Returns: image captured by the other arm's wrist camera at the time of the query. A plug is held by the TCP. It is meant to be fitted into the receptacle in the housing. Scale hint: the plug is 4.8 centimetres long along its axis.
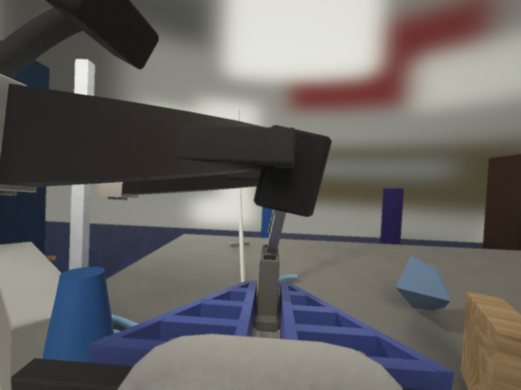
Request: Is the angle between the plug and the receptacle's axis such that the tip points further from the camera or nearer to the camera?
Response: Further

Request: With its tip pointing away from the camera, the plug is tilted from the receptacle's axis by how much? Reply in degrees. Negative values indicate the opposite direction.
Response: 9

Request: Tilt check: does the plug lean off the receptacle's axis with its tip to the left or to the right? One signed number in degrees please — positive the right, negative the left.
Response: -10

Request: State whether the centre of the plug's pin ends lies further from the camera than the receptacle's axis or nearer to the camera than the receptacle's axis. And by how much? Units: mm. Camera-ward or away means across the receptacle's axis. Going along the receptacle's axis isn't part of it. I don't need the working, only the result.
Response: 7.3 mm further

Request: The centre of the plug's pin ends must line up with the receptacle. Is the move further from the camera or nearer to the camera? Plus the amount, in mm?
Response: 7.3 mm nearer

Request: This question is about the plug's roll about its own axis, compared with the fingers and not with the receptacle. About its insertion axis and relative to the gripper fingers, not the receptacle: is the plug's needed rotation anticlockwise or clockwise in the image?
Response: clockwise

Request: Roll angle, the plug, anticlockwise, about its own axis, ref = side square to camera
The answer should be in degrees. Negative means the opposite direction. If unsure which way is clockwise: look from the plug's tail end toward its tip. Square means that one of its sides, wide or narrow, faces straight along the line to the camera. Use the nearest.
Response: 4

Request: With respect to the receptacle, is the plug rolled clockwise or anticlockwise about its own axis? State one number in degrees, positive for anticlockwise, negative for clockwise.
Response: 1
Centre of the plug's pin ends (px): [271, 241]
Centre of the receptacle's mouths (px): [270, 251]
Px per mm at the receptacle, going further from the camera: 0.5
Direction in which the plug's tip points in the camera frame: [-0.22, 0.97, 0.14]
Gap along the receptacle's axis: 2.8 mm
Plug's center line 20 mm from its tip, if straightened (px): [273, 198]
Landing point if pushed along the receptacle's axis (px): [271, 248]
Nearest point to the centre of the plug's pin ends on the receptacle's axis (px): [270, 244]
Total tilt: 13 degrees
